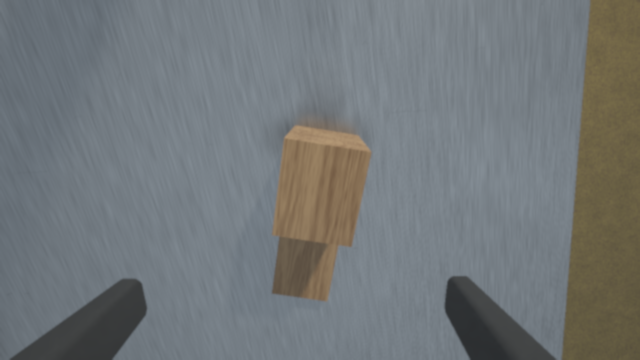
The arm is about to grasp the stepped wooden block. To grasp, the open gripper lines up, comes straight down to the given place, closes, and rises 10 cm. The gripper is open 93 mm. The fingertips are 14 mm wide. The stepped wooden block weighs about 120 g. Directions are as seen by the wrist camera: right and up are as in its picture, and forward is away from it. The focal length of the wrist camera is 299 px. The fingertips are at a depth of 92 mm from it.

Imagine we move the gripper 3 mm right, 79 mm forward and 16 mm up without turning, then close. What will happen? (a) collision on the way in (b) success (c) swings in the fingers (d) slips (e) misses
b
